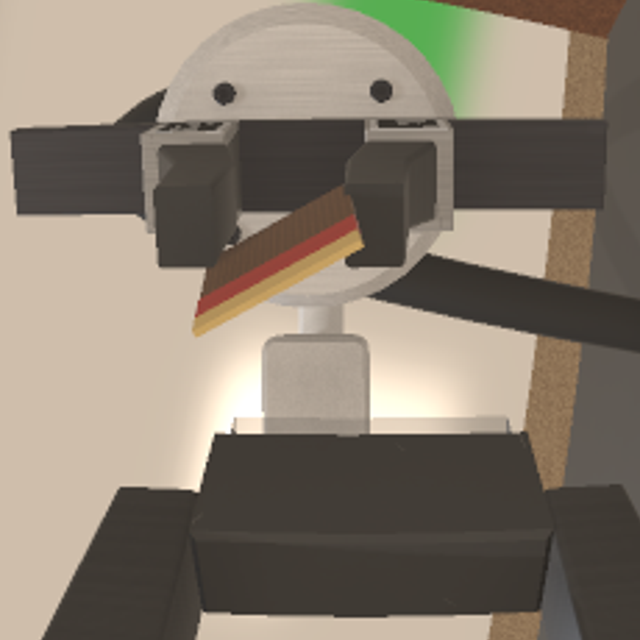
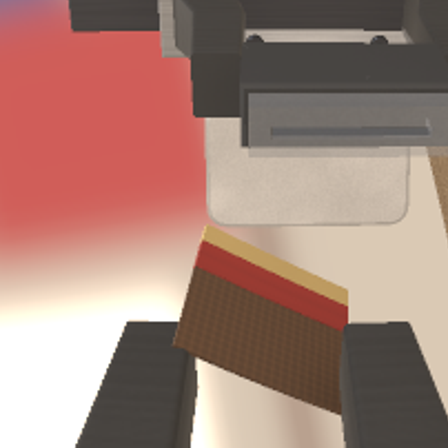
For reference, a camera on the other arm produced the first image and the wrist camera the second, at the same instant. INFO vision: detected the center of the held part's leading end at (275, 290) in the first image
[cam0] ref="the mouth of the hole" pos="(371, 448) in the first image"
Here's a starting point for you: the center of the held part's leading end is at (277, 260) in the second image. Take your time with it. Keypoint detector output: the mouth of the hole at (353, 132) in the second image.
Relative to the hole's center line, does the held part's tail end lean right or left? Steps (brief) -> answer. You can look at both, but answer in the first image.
Leading end at (275, 290)
20 mm back along its center line: (276, 236)
If it were straight, that would be at (289, 234)
The difference has a component of 12.0 px left
At about 6.56 px/mm, that's 12.0 / 6.56 = 1.8 mm
Its tail end leans asin(1.8 / 20) = 5° that way, so its leading end points right
Answer: left
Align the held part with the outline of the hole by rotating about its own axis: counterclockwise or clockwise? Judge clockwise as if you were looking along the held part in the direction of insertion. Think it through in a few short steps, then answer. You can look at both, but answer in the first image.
Across its leading end, its midline runs from (194, 334) to (361, 243)
Matched to the hole, that would run from (178, 293) to (373, 286)
So it's rolled about 28° clockwise
Answer: counterclockwise
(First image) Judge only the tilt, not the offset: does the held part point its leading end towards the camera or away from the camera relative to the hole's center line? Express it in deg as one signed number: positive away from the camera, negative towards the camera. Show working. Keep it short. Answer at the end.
Leading end at (275, 290)
20 mm back along its center line: (276, 236)
If it were straight, that would be at (289, 234)
The difference has a component of 2.9 px away from the camera
At about 6.1 px/mm, that's 2.9 / 6.1 = 0.5 mm
Its tail end leans asin(0.5 / 20) = 1° that way, so its leading end points towards the camera
Answer: -1
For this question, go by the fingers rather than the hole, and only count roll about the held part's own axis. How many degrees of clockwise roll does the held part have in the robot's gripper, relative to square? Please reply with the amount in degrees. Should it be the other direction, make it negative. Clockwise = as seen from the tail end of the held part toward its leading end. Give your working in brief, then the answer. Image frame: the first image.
Across its leading end, its midline runs from (194, 334) to (361, 243)
Square in the fingers, that would run from (178, 293) to (373, 286)
So it's rolled about 28° clockwise
Answer: 28
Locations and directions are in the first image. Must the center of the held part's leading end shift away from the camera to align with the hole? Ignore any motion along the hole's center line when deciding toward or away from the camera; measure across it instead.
yes
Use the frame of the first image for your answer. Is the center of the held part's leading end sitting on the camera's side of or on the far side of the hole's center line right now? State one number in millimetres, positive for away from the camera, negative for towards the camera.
-15.1
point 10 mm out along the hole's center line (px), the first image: (370, 405)
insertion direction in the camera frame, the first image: [-0.01, 0.36, -0.93]
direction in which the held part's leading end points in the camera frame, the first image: [0.09, 0.35, -0.93]
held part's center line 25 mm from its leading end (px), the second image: (262, 379)
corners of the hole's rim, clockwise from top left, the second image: (272, 128), (431, 128), (430, 136), (272, 137)
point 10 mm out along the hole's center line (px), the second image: (360, 166)
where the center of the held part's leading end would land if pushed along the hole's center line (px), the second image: (276, 215)
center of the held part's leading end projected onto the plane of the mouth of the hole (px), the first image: (265, 334)
